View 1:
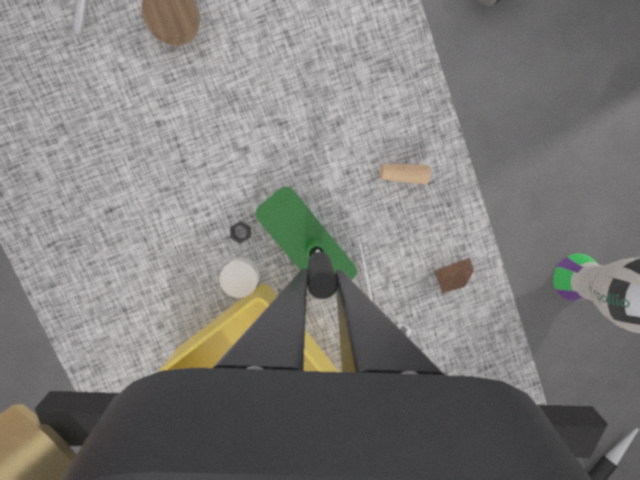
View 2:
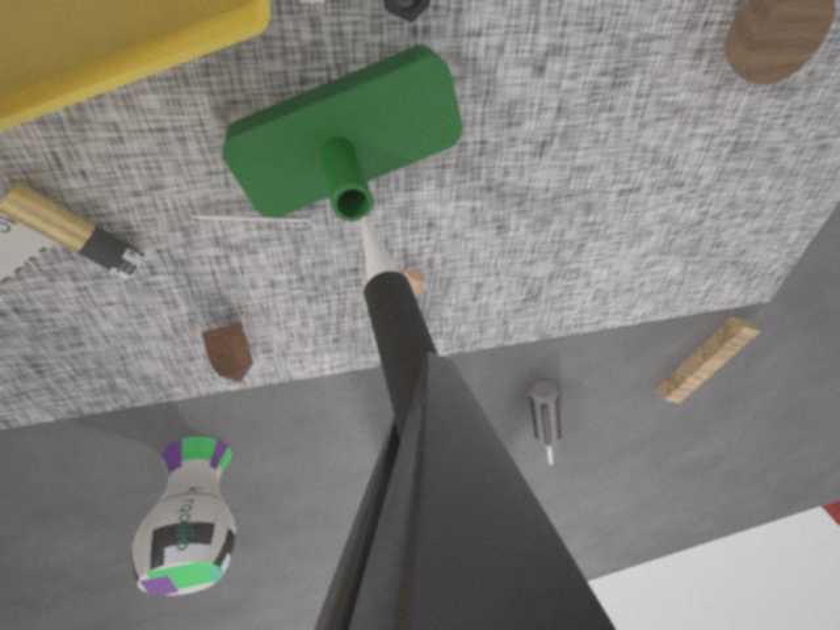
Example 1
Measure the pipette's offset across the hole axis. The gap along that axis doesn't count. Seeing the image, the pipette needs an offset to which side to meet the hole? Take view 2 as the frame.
The left

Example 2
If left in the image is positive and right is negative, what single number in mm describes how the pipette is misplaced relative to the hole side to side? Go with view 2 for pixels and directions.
-2.4 mm

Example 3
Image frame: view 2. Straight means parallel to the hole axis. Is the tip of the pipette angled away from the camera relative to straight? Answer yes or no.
yes

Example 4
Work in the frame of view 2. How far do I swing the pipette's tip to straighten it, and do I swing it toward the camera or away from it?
2°, toward the camera

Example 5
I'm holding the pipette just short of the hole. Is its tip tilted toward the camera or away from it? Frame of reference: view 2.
Away from the camera.

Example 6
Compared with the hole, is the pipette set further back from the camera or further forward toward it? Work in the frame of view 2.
Further back

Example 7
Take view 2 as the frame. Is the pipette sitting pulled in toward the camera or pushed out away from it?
Pushed out away from the camera, 1.7 mm.
